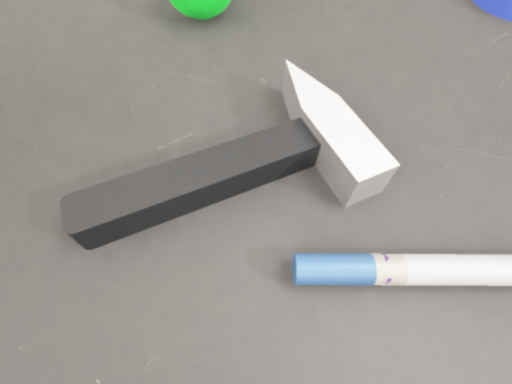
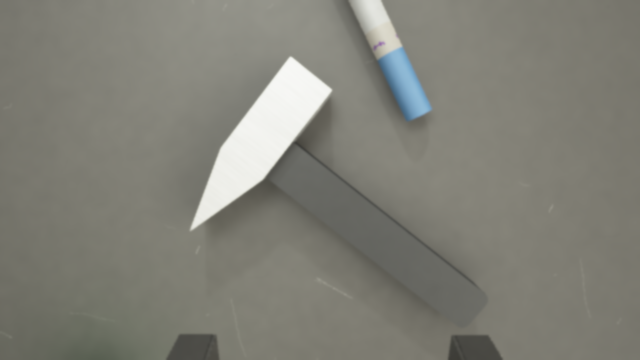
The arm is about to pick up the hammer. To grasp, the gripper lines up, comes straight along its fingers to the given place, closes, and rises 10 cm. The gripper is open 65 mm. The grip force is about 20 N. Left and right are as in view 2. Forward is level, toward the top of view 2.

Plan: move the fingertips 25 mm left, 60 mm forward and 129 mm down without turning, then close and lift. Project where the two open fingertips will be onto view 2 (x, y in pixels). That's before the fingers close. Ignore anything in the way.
(229, 135) and (339, 135)

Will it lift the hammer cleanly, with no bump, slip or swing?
No.

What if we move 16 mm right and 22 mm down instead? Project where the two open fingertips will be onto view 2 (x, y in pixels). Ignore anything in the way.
(282, 313) and (476, 314)
